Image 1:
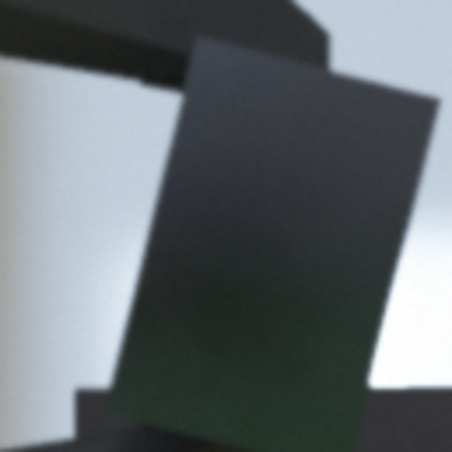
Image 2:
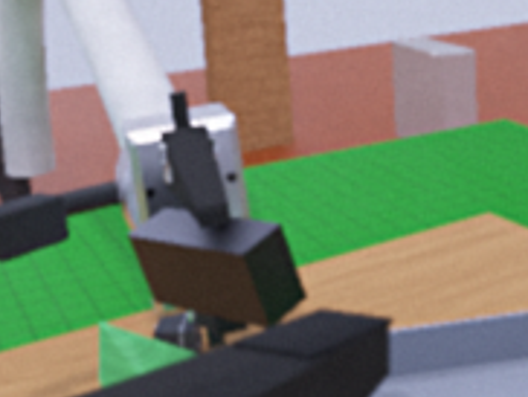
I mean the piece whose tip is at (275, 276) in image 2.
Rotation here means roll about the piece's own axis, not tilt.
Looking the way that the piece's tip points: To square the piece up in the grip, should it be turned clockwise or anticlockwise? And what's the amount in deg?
anticlockwise, 14.1 deg
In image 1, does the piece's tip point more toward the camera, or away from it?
away
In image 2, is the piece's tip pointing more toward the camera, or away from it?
toward
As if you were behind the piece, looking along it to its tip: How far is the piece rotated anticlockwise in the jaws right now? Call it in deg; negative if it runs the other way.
-14.1
